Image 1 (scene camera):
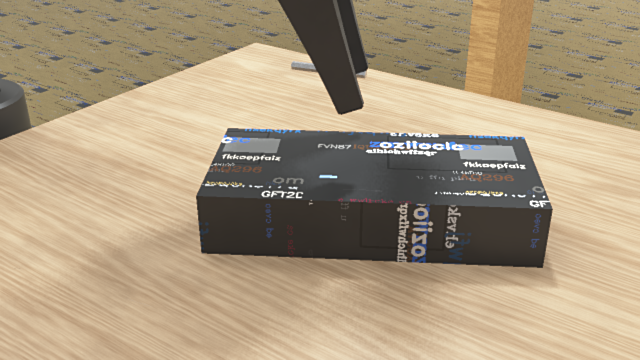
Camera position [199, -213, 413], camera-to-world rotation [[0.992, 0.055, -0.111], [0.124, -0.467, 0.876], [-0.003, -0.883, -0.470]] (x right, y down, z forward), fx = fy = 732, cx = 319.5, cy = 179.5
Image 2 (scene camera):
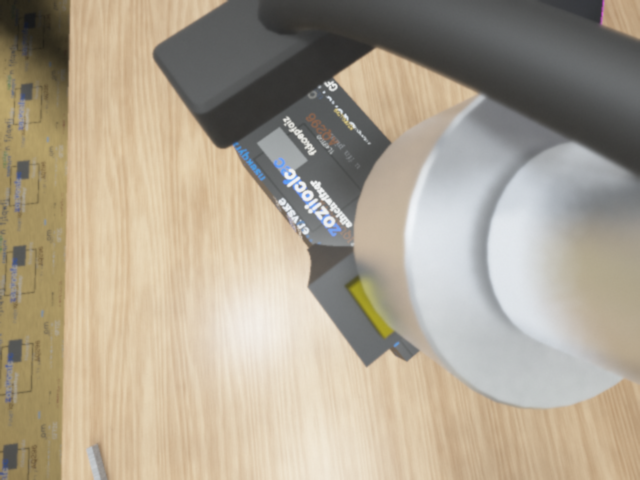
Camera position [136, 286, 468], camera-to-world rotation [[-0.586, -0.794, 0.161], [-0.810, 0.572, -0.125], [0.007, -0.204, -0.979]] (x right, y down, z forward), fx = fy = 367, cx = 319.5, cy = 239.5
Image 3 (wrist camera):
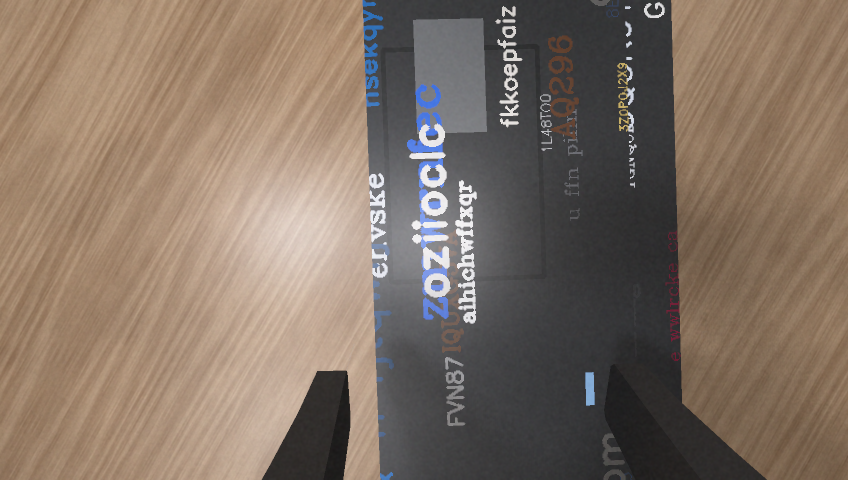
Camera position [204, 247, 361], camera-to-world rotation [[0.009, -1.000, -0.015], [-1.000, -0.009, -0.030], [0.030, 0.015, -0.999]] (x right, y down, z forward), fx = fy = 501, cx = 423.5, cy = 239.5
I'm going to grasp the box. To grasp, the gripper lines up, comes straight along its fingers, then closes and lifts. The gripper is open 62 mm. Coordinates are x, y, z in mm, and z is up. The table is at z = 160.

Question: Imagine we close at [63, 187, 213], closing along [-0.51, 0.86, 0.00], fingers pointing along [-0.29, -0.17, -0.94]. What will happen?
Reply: The fingers miss it, and close on air.

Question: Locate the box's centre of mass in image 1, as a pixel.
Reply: [371, 191]
